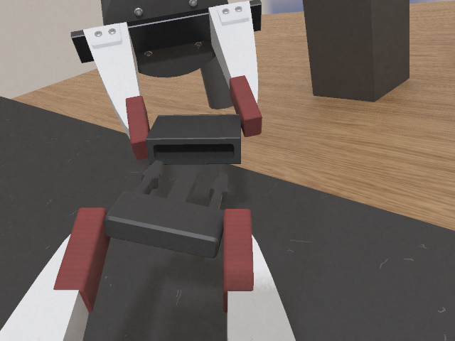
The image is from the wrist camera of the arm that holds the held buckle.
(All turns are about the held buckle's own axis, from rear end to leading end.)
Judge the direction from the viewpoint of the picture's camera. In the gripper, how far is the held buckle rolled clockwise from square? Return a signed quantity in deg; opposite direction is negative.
8
